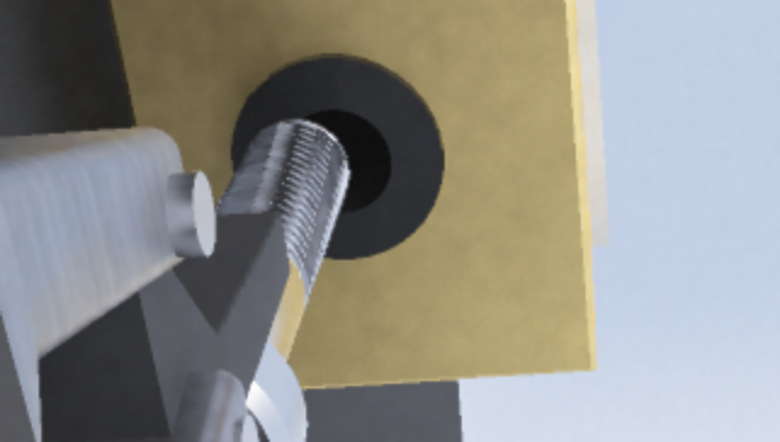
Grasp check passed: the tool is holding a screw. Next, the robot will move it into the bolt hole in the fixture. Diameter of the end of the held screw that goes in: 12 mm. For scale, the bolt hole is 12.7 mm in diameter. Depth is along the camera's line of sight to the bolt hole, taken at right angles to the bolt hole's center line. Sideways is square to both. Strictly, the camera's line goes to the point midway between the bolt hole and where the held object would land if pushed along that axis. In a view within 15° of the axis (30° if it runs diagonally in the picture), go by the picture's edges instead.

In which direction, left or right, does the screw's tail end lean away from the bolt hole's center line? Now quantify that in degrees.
left, 0.8°
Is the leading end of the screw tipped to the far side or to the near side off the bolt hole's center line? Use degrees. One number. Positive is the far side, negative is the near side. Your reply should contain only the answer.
1.9
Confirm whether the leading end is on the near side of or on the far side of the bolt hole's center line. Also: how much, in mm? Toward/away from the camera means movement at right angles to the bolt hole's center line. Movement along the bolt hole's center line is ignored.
near side, 0.3 mm
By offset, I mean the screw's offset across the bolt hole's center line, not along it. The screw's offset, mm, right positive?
-4.0 mm
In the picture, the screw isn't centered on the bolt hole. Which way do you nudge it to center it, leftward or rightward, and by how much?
Rightward, 4.0 mm
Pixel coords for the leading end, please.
[297, 168]
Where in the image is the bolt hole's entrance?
[337, 162]
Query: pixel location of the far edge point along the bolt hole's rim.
[320, 209]
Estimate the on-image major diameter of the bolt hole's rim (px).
111 px
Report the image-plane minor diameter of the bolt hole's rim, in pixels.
101 px
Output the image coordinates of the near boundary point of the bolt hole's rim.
[355, 113]
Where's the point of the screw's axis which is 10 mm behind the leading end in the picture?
[284, 198]
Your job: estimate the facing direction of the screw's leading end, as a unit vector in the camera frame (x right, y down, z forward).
[0.02, -0.47, 0.88]
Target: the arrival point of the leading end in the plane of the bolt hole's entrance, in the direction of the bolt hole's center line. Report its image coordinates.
[305, 147]
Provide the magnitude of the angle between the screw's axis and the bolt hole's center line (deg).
2.0°
